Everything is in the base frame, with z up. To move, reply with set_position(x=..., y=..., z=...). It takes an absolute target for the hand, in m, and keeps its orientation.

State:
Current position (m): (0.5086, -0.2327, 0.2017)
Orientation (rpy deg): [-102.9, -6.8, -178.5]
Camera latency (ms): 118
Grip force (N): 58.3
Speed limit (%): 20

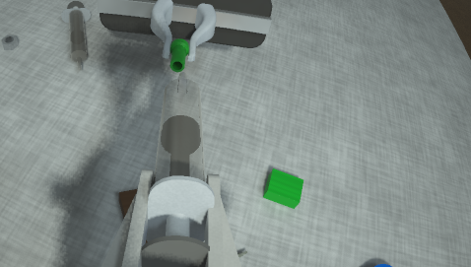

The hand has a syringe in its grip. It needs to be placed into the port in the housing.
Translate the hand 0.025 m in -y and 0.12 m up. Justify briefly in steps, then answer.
Now at (0.5086, -0.2327, 0.2017)
Move by (0.0000, -0.0250, 0.1200)
x: 0.5086 + 0.0000 = 0.5086
y: -0.2327 - 0.0250 = -0.2577
z: 0.2017 + 0.1200 = 0.3217
=> set_position(x=0.5086, y=-0.2577, z=0.3217)
